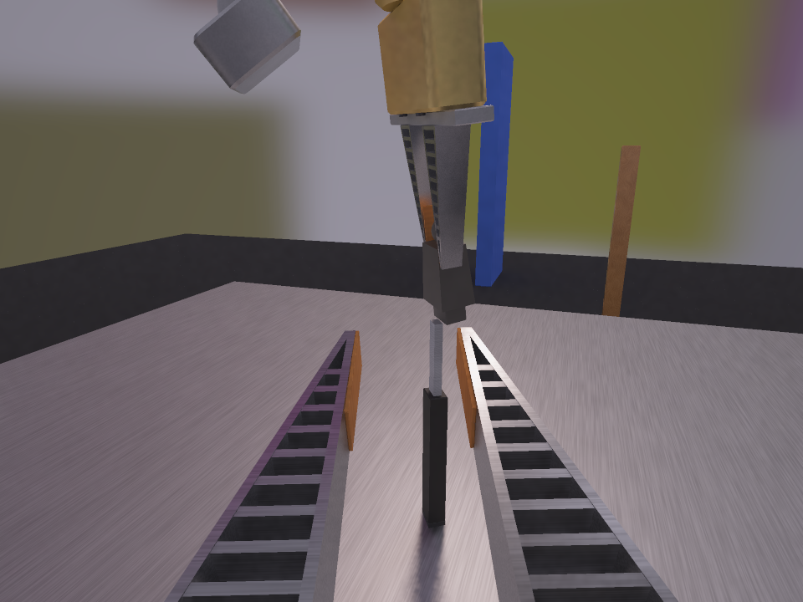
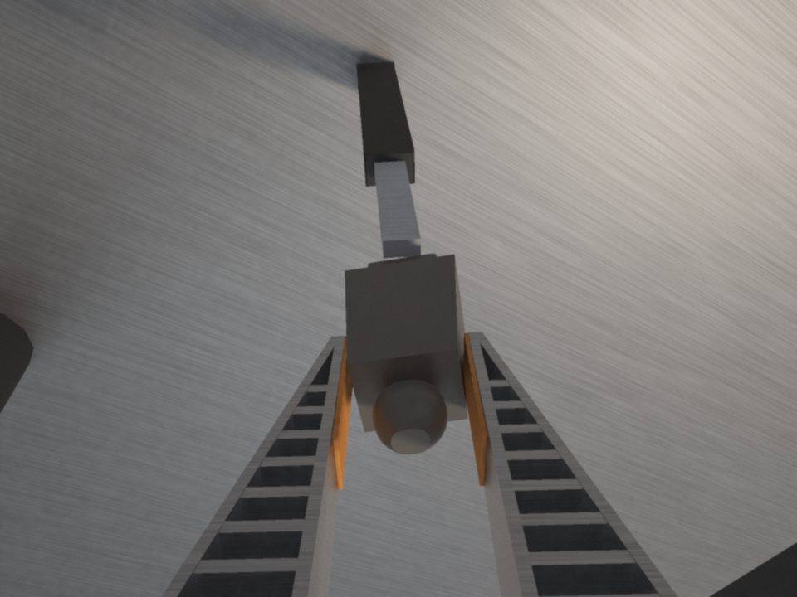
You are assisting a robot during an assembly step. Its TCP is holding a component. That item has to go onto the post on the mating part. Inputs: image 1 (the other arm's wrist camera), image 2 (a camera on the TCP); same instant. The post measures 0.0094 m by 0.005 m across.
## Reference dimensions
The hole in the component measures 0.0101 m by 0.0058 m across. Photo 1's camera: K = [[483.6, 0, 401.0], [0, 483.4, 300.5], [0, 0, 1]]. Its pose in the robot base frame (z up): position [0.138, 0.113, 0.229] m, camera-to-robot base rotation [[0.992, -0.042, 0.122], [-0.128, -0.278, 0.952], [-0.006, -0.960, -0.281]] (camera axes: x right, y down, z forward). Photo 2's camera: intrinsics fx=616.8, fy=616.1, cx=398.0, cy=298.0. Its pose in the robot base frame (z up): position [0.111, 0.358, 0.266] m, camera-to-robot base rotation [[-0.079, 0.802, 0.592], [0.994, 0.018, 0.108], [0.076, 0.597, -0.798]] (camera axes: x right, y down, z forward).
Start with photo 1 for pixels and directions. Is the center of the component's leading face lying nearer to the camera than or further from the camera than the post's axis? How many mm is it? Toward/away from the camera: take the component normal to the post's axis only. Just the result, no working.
further, 3.3 mm
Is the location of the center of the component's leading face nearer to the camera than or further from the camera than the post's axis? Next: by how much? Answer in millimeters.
further, 3.3 mm
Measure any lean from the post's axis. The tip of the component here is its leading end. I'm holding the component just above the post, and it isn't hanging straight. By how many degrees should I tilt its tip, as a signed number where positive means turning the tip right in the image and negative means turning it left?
-6°
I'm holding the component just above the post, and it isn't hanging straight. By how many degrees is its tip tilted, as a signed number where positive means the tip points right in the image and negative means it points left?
6°
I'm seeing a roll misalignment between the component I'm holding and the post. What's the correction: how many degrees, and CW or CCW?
8° CW
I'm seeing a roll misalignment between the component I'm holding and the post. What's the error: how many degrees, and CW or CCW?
8° CCW
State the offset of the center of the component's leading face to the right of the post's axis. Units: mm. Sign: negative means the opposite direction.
+7.9
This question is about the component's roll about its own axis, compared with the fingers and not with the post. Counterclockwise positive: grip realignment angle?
-8°
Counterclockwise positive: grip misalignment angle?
+8°
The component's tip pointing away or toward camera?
away
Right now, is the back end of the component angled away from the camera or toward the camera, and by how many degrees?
Toward the camera, 6 degrees
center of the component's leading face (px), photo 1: (449, 317)
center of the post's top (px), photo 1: (436, 321)
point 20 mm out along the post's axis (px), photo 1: (436, 288)
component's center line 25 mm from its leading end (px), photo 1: (446, 277)
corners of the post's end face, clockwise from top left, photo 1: (429, 319), (438, 319), (443, 324), (434, 324)
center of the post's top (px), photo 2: (401, 248)
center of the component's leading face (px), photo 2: (405, 280)
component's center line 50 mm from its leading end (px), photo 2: (409, 408)
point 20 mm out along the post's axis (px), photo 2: (409, 296)
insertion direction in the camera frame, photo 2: [-0.08, -0.60, 0.80]
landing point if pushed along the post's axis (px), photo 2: (405, 276)
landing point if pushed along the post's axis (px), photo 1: (449, 320)
